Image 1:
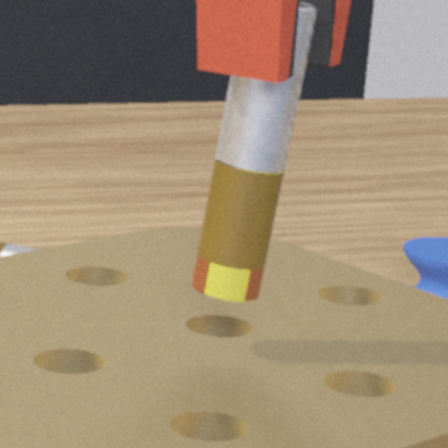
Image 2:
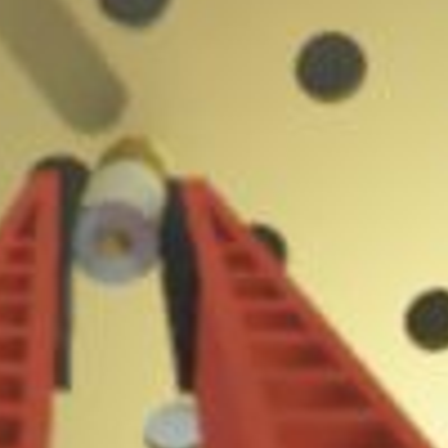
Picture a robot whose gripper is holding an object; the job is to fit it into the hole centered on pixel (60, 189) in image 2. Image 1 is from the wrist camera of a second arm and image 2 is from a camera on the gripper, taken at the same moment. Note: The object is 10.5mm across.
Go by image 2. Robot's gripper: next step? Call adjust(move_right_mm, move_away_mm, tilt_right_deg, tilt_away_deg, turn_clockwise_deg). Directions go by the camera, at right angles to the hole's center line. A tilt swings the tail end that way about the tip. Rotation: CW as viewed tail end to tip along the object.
adjust(-10.7, 4.7, 5, 5, 0)

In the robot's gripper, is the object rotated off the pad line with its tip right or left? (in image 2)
Right

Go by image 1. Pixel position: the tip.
(224, 292)

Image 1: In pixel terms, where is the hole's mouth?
(219, 326)

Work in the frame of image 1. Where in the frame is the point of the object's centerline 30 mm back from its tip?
(262, 97)

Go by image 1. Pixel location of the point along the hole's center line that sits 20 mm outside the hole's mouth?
(228, 204)

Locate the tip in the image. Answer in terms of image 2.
(133, 171)

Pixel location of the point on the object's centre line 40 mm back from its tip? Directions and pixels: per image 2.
(117, 236)

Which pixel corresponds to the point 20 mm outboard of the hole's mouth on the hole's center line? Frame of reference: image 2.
(59, 231)

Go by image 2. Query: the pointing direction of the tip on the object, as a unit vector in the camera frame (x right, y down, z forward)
[0.13, -0.14, 0.98]

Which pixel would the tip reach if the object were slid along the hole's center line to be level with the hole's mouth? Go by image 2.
(130, 154)

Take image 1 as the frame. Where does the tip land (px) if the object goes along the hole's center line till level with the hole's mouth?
(220, 350)

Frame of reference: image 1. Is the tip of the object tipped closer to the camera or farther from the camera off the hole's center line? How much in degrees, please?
Closer, 2 degrees

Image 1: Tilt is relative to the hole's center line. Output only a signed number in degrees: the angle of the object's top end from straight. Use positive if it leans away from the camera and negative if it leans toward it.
2
